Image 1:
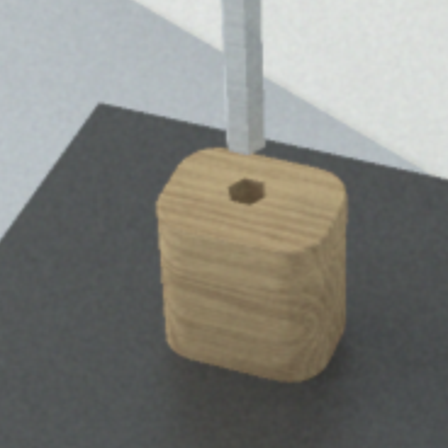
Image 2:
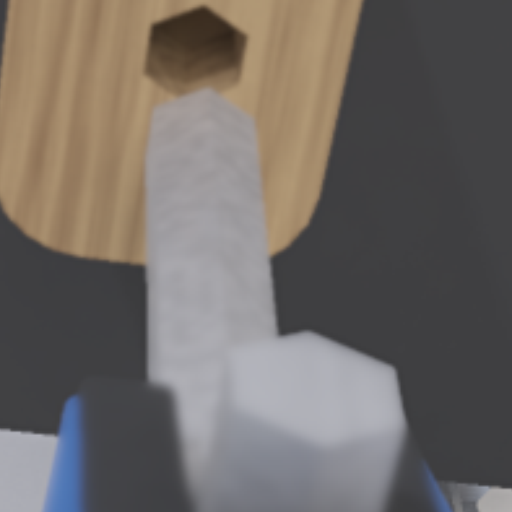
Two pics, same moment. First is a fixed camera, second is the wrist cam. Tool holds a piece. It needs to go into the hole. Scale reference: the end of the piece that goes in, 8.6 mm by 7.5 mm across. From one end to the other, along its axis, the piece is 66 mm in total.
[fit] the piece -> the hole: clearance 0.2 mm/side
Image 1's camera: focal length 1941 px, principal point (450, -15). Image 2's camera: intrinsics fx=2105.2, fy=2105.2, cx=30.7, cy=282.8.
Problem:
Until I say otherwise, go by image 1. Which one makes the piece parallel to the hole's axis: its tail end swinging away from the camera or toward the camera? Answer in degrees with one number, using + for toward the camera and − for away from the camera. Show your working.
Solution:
If it were straight, the piece would be seen about 50° from end-on
It's seen about 50° from end-on
Its tail end leans 50 - 50 = 0°
=> 0
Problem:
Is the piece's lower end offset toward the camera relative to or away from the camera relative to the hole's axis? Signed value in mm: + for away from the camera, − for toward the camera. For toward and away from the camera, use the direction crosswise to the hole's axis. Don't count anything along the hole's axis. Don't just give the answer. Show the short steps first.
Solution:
Image 1: tip at (245, 144), hole at (247, 191)
Image 2: tip at (199, 135), hole at (195, 55)
Let g be the gap along the axis, d the offset away from image 1's camera, and s the offset to the right in image 1
s ≈ 0.0 mm
In image 1 it looks 9.9 mm out along the axis: 0.75 g + 0.66 d = 9.9
In image 2 it looks 0.0 mm across the axis (right is positive): 0.98 d + 0.19 s = 0.0
Solving: g = 13.2 mm, d = 0.0 mm
=> 0.0
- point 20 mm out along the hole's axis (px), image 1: (244, 119)
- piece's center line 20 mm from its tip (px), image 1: (243, 68)
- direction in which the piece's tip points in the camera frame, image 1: [-0.04, 0.82, 0.58]
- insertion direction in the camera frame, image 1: [-0.03, 0.81, 0.58]
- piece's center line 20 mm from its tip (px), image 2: (207, 280)
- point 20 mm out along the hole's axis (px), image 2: (201, 180)
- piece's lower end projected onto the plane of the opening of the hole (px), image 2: (195, 54)
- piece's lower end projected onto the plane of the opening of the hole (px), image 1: (247, 191)
